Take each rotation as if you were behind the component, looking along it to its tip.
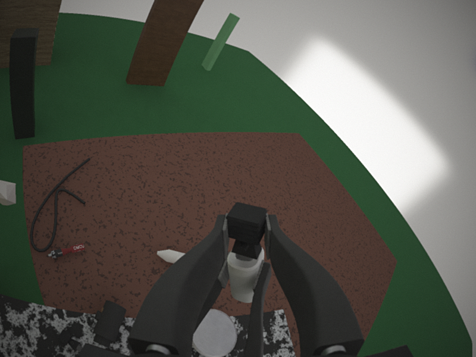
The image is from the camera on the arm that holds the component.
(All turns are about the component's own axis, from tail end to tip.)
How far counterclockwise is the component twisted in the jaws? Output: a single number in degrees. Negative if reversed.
-21
